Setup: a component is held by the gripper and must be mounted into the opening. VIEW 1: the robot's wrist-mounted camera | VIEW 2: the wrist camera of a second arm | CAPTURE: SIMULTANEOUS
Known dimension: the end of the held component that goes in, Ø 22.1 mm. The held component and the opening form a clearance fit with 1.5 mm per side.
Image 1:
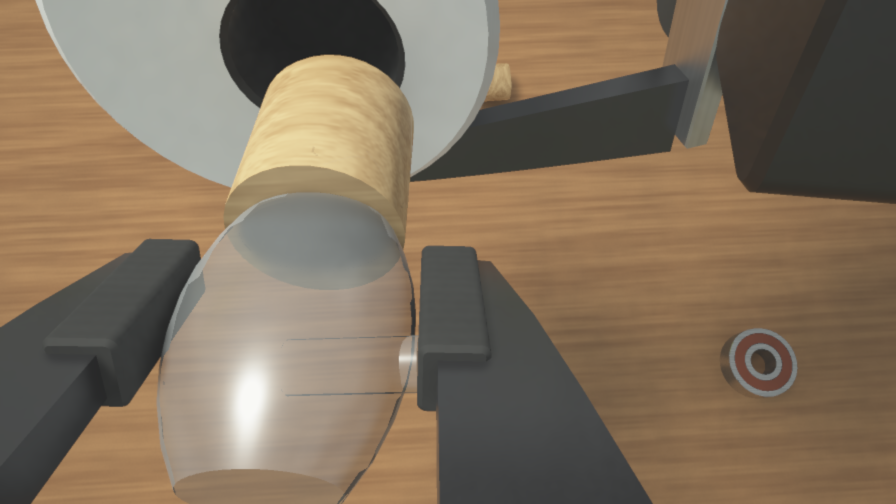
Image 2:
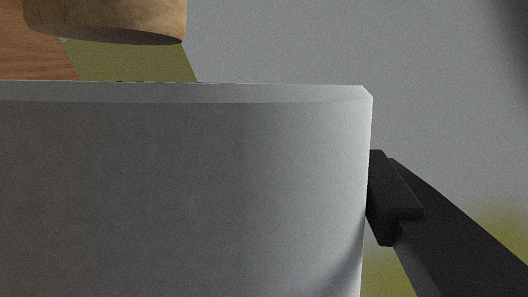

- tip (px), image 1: (340, 118)
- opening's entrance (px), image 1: (314, 58)
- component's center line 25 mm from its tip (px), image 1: (314, 241)
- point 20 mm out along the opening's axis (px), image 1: (293, 145)
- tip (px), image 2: (111, 36)
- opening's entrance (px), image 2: (160, 82)
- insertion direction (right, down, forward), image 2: [-0.02, 0.98, 0.18]
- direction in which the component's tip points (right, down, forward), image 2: [-0.04, 0.99, 0.16]
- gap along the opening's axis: 6.7 mm
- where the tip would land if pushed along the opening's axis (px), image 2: (113, 81)
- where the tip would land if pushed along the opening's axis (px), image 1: (345, 92)
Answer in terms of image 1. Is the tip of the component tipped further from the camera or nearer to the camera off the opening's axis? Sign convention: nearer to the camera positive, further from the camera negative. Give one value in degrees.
-1
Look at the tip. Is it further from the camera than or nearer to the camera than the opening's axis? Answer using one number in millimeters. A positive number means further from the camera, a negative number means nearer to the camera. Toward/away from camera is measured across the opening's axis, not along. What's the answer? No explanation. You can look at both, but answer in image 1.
4.5
